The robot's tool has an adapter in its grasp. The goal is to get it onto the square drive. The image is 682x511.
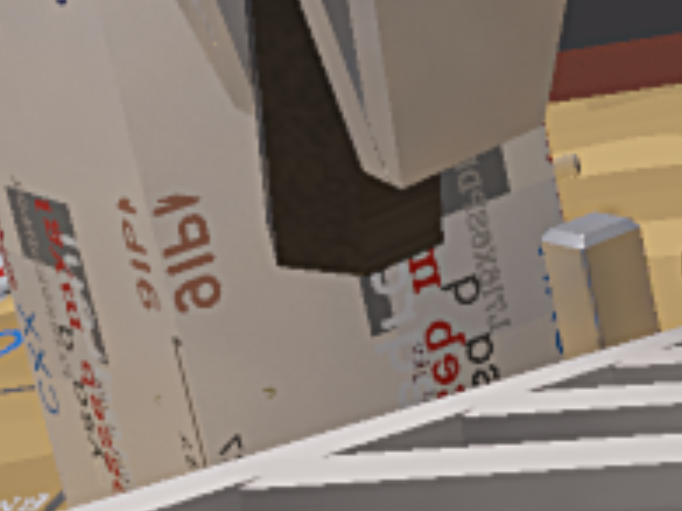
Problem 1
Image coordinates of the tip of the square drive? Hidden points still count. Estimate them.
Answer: (588, 223)
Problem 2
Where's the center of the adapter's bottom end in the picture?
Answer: (354, 236)
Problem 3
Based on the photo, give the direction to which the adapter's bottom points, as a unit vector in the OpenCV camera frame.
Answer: [0.01, 0.91, 0.41]
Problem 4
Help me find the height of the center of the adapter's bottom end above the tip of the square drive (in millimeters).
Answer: 5.6 mm
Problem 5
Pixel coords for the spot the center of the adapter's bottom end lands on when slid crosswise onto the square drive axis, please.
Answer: (575, 159)
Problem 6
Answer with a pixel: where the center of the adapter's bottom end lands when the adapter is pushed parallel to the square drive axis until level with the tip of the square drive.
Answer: (369, 304)
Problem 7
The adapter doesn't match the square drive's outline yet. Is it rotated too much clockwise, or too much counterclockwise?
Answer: It's rotated too much counterclockwise.
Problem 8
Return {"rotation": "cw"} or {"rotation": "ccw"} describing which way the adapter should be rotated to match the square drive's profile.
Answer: {"rotation": "cw"}
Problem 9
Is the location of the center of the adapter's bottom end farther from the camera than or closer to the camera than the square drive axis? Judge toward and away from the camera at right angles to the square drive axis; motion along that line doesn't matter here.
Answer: closer
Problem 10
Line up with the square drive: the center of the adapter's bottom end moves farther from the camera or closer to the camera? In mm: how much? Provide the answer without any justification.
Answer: farther, 10.0 mm
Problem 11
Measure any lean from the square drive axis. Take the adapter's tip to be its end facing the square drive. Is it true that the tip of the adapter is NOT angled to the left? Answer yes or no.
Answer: no
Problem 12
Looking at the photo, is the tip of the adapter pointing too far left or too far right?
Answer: It's pointing too far left.
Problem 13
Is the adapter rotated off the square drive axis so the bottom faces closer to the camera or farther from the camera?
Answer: farther
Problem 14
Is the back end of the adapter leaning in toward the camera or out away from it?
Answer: toward
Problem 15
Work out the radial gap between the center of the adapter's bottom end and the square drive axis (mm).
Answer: 21.0 mm
